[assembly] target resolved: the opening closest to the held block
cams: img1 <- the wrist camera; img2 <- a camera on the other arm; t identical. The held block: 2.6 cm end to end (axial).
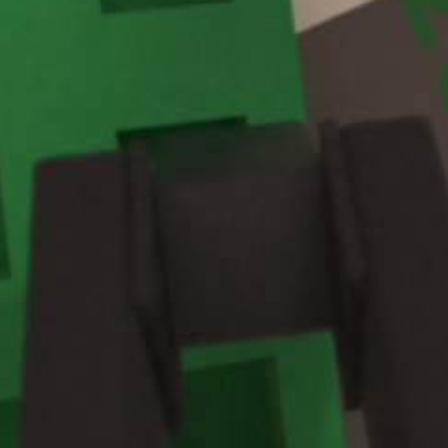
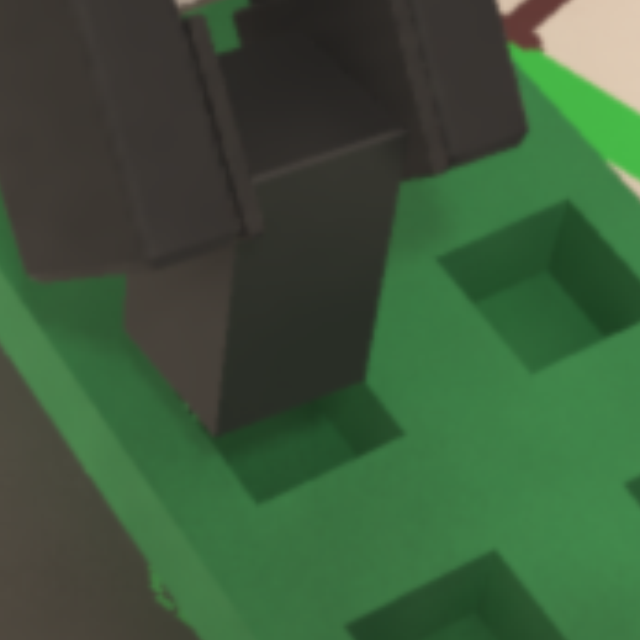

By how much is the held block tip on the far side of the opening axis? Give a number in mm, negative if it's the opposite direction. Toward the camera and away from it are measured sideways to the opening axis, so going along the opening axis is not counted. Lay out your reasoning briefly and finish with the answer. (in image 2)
Tip at (243, 357), opening at (285, 406)
Gap along the axis ≈ 9.6 mm
Pushed straight in, it lands at (235, 423)
Its miss has a component of 22.9 px towards the camera
Scale that way ≈ 9.1 px/mm
Offset = 22.9 / 9.1 = 2.5 mm
Answer: -2.5
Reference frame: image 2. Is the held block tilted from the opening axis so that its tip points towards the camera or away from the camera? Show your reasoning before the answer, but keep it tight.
Tip at (243, 357)
20 mm back along its center line: (265, 166)
If it were straight, that would be at (260, 197)
The difference has a component of 34.6 px away from the camera
At about 9.74 px/mm, that's 34.6 / 9.74 = 3.6 mm
Its back end leans asin(3.6 / 20) = 10° that way, so its tip points towards the camera
Answer: towards
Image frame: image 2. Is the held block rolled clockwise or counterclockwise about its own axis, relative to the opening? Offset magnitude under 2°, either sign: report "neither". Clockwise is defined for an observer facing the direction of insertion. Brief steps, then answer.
Across its tip, its midline runs from (167, 385) to (315, 330)
Matched to the opening, that would run from (167, 385) to (315, 330)
So it's rolled about 0°
Answer: neither
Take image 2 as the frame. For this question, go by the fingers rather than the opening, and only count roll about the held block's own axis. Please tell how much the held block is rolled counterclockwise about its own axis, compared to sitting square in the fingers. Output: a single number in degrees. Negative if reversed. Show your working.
Across its tip, its midline runs from (167, 385) to (315, 330)
Square in the fingers, that would run from (167, 385) to (315, 330)
So it's rolled about 0°
Answer: 0
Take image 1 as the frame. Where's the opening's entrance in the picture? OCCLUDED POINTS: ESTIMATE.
(189, 187)
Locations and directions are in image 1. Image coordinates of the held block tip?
(240, 192)
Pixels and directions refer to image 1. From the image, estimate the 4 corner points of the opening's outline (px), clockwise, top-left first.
(115, 130), (246, 114), (261, 243), (131, 262)
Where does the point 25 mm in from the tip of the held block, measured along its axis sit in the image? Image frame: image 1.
(247, 255)
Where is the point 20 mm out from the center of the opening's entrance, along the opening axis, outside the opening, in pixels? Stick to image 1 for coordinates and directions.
(204, 200)
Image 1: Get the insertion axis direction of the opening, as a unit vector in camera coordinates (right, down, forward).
[-0.19, 0.00, 0.98]
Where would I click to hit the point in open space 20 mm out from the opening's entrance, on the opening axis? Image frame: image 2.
(306, 260)
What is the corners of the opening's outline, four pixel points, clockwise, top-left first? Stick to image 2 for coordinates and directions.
(166, 379), (312, 313), (406, 434), (257, 506)
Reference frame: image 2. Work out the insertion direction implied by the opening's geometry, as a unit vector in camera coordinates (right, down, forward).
[-0.03, 0.53, 0.85]
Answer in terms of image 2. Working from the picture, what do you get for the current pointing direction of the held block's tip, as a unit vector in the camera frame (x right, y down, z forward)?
[-0.06, 0.67, 0.74]
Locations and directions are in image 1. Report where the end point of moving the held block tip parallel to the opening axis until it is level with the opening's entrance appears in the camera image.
(230, 187)
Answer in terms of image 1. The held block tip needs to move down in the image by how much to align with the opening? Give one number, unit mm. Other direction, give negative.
0.0
